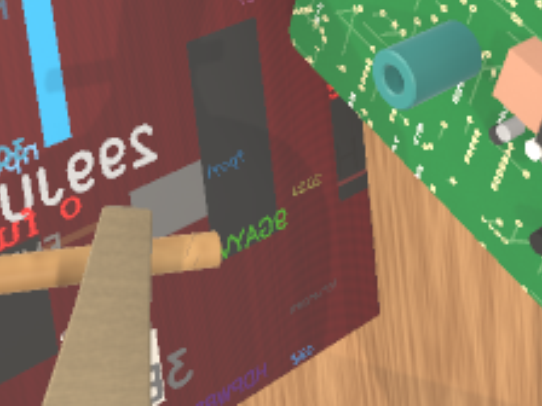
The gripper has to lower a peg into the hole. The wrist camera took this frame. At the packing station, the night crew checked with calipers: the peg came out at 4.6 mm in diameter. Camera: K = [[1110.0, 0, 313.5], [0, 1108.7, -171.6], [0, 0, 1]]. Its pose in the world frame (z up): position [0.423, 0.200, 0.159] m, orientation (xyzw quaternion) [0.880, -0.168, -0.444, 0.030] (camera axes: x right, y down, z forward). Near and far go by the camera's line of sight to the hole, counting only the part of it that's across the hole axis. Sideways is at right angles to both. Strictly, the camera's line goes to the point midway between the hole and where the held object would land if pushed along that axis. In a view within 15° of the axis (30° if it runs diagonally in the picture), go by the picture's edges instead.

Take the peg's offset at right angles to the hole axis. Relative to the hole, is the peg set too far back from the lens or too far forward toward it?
Too far forward toward the lens, 6.3 mm.
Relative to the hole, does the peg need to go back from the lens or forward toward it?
Back from the lens, 6.3 mm.
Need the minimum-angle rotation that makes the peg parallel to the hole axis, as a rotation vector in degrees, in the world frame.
[17, 14, 0]
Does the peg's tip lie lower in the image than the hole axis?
Yes
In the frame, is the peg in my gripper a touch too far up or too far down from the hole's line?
down
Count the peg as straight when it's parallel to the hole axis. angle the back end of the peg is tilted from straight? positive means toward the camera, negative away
-11°
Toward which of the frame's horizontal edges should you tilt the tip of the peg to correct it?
Toward the top edge
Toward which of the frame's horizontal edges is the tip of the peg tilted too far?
Toward the bottom edge
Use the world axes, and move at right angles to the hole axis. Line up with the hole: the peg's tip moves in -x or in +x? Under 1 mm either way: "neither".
-x
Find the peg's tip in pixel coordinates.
[217, 248]
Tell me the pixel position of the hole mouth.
[392, 80]
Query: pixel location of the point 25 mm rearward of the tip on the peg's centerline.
[29, 271]
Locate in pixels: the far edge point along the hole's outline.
[384, 84]
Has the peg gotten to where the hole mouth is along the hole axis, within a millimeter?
No
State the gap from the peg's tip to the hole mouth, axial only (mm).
43.8 mm
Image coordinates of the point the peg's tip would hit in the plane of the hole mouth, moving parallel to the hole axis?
[443, 130]
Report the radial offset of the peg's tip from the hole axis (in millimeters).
12.4 mm
